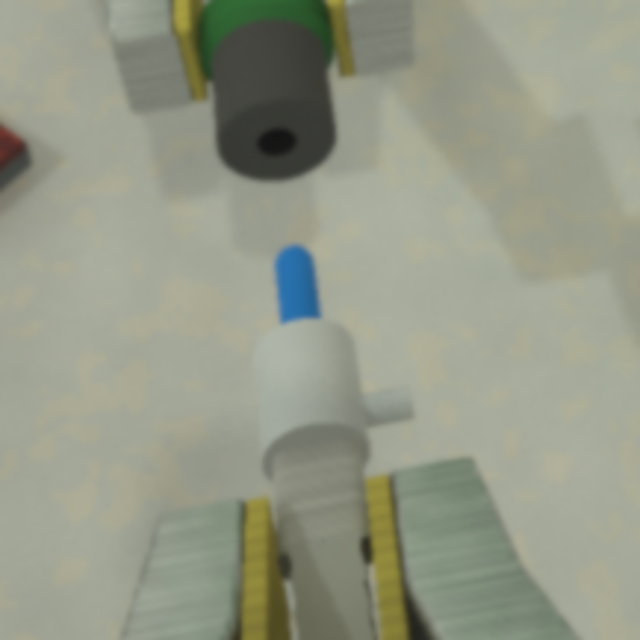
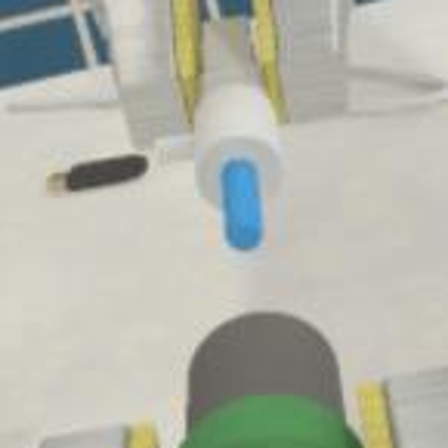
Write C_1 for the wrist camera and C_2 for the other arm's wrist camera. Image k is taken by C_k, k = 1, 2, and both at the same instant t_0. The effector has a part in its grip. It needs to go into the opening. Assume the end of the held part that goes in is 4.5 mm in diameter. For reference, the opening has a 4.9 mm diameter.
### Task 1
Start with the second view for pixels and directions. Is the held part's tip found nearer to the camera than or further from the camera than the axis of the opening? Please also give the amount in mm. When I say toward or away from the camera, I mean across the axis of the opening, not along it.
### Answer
Nearer, 3.7 mm

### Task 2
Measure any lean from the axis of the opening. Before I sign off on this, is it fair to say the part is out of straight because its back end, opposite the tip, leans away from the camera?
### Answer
No

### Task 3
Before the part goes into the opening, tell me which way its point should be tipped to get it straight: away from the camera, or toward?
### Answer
Toward

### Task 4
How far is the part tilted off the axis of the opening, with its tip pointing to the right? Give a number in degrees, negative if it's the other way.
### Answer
+1

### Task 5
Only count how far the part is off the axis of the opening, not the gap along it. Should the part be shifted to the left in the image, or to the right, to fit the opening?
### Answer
It should be shifted to the right.

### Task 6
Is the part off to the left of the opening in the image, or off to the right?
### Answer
It's off to the left.

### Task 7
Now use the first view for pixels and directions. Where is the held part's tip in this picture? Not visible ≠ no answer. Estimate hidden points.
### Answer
(293, 256)

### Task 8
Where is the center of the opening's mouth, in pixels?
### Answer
(277, 142)

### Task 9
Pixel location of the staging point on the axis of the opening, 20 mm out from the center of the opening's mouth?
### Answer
(290, 268)

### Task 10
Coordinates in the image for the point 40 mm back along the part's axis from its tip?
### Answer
(330, 577)

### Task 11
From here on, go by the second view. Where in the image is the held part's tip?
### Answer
(244, 238)

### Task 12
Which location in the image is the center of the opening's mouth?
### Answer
(263, 377)

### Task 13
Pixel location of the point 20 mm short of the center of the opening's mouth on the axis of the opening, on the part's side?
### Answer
(257, 274)

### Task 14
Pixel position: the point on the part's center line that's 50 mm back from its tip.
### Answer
(228, 45)

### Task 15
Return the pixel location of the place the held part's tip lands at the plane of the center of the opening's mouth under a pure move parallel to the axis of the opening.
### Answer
(249, 345)

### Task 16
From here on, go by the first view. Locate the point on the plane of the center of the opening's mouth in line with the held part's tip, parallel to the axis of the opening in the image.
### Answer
(279, 120)

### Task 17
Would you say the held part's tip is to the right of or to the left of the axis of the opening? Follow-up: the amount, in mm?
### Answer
Right, 0.5 mm
